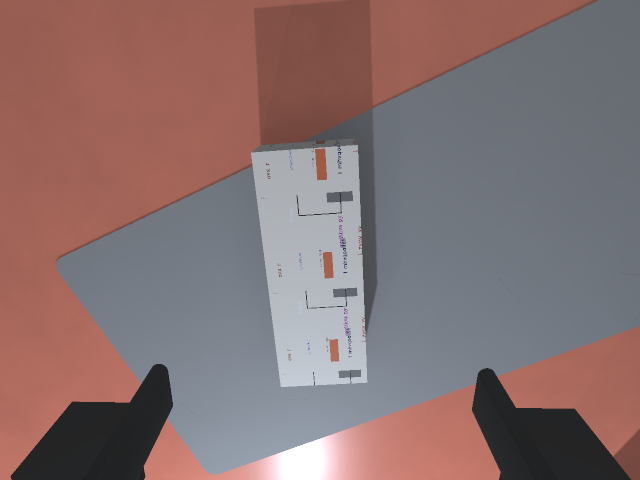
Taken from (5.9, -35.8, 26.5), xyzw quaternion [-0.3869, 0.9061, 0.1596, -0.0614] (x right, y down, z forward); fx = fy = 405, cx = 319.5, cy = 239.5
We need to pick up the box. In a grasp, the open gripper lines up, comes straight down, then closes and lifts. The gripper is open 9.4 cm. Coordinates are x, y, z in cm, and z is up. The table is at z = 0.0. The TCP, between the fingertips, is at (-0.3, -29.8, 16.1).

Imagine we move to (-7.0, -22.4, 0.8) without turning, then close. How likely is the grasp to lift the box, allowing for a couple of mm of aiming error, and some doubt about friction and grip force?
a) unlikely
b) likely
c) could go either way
b
